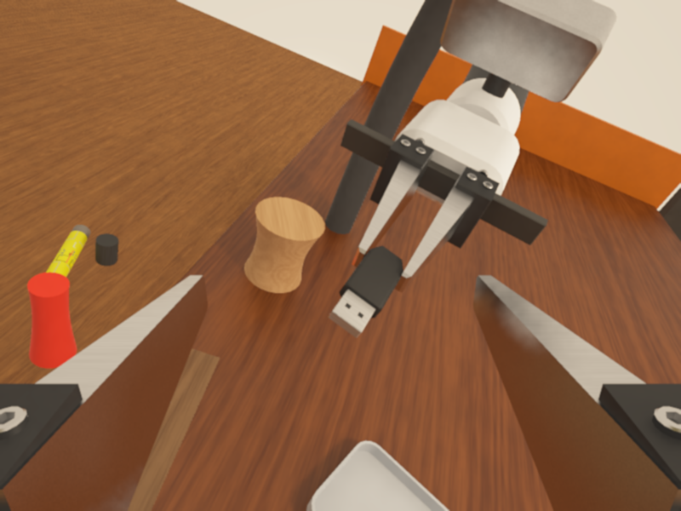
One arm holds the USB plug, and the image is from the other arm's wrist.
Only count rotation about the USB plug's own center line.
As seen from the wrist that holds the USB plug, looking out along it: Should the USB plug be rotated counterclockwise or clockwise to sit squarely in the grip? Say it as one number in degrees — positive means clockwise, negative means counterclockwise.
9
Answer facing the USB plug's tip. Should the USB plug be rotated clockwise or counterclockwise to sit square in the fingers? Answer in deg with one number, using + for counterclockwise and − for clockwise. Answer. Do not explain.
9
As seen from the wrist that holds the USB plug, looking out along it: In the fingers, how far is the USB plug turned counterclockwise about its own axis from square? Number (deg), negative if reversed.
9
